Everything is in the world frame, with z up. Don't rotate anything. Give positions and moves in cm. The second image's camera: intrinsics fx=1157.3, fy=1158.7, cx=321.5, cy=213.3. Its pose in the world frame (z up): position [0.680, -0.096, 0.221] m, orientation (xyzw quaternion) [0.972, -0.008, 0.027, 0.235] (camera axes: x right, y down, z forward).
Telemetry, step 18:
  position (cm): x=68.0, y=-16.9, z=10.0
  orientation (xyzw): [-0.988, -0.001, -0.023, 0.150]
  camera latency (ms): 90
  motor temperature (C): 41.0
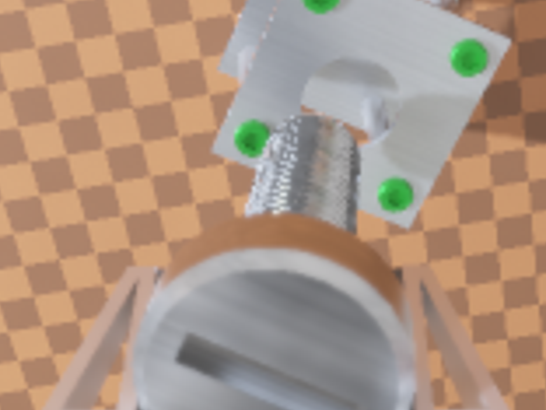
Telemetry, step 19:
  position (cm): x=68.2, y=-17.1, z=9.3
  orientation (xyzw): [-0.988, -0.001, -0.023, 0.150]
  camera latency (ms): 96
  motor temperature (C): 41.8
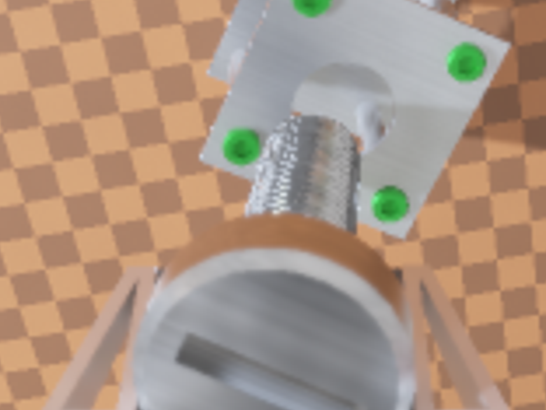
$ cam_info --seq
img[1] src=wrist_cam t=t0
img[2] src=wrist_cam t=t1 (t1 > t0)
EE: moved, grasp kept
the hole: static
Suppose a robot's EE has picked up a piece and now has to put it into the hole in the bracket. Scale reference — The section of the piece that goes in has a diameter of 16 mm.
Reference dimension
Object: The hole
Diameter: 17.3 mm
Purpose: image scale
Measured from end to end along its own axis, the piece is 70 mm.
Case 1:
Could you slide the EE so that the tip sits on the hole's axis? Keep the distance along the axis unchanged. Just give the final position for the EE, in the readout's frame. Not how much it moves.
x=68.8, y=-16.6, z=9.3
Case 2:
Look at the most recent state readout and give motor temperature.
41.8 C
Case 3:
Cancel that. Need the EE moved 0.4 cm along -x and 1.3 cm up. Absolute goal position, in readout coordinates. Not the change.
x=67.8, y=-17.1, z=10.6
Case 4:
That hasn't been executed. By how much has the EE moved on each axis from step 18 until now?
x=0.2, y=-0.2, z=-0.7
